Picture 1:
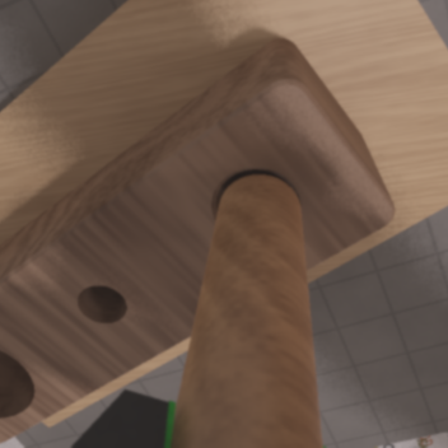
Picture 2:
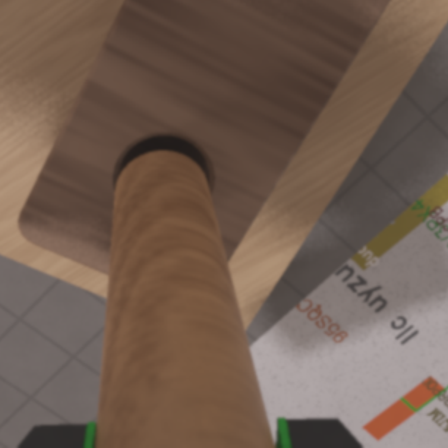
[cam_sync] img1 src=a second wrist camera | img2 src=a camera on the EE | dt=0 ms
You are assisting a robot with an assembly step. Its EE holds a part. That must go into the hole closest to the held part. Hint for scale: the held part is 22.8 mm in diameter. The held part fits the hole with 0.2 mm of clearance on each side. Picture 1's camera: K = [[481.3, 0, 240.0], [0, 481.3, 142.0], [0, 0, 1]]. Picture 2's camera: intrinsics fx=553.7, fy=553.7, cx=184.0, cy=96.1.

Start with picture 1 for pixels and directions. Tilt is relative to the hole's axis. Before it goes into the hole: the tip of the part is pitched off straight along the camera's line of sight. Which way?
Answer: Away from the lens
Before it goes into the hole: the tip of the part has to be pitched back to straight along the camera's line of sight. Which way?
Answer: Toward the lens
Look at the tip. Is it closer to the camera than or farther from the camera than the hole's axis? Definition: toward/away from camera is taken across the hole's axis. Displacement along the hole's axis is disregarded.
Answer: Closer
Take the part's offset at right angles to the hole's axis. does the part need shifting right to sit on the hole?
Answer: no
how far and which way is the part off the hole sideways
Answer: 1 mm right
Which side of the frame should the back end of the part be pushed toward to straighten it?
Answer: Right
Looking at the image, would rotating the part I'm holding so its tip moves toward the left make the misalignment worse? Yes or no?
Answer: No
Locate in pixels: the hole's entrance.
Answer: [255, 207]
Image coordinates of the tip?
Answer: [259, 211]
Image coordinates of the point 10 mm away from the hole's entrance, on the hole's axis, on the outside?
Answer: [255, 227]
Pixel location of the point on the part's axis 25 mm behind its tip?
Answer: [256, 267]
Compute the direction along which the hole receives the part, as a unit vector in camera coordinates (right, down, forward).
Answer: [0.04, -0.42, 0.91]
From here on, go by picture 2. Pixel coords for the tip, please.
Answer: [162, 193]
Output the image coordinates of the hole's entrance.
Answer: [163, 180]
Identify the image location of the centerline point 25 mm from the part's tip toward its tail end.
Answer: [167, 252]
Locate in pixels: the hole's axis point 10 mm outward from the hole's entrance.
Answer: [164, 198]
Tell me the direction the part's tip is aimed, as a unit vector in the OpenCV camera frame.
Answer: [-0.08, -0.32, 0.95]
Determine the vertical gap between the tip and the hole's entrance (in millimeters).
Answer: 4
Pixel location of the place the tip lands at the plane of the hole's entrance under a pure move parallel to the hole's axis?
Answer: [162, 185]
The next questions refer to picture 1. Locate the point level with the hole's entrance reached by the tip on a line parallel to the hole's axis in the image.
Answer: [259, 203]
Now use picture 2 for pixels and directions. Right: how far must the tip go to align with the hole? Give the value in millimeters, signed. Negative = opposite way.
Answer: 0
